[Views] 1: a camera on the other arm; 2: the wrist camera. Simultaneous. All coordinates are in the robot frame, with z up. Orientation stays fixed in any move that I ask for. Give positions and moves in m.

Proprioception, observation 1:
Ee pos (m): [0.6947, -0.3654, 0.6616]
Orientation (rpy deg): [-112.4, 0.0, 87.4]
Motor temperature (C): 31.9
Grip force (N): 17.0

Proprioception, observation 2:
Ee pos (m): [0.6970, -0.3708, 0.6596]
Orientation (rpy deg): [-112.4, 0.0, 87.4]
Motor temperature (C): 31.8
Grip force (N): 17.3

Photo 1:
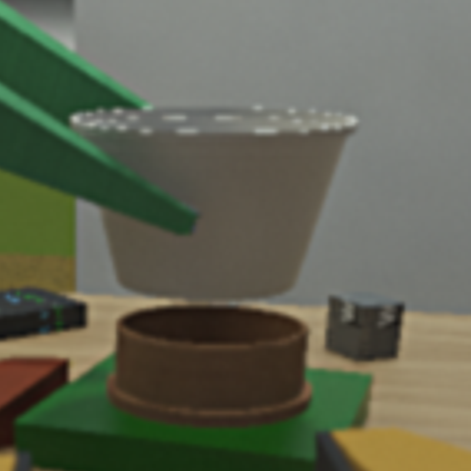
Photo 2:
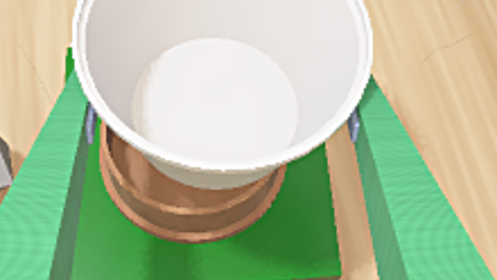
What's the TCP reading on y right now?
-0.3708 m
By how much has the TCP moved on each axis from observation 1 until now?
[0.0023, -0.0054, -0.0020]
